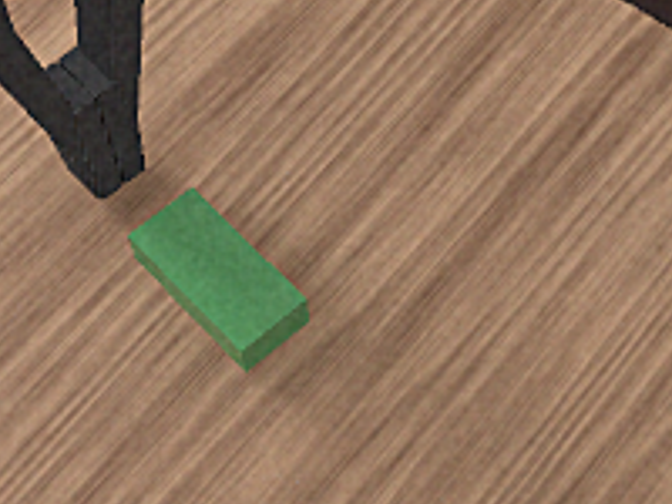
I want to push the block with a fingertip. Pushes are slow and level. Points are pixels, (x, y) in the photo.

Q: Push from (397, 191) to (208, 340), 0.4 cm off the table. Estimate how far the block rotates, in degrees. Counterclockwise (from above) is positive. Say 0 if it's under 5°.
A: -60

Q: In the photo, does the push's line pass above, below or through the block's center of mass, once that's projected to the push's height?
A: Below it

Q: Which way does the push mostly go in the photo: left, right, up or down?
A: left
